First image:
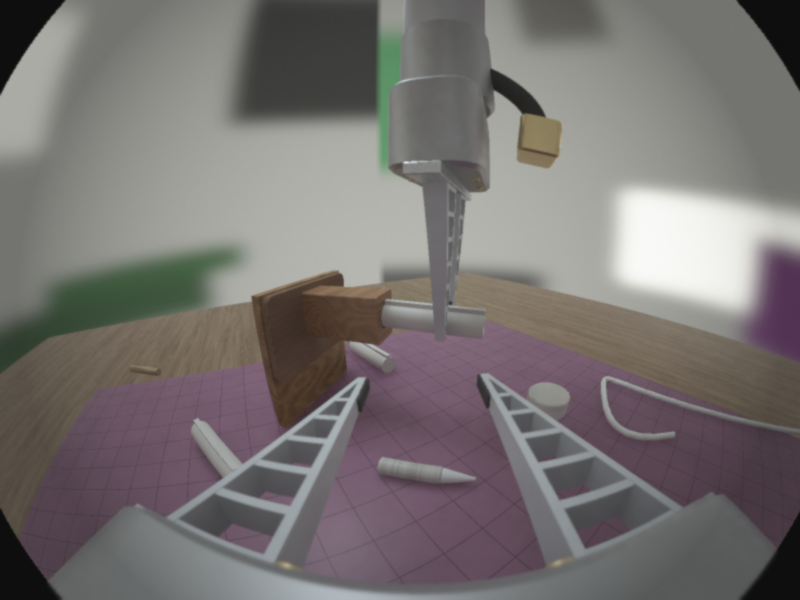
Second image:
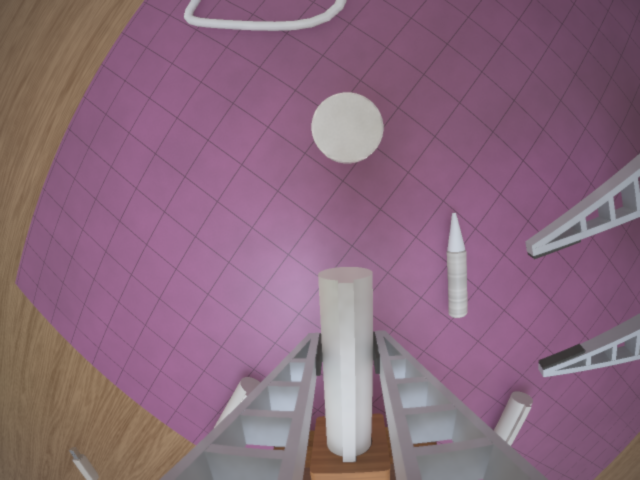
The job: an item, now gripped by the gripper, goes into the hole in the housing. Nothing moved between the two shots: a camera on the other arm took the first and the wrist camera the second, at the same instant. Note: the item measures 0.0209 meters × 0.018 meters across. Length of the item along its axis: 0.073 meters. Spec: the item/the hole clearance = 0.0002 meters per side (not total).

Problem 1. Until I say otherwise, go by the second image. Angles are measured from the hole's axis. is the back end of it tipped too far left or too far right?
right
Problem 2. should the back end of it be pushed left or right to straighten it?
left
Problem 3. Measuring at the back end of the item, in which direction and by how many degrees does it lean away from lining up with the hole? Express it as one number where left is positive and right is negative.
-2°
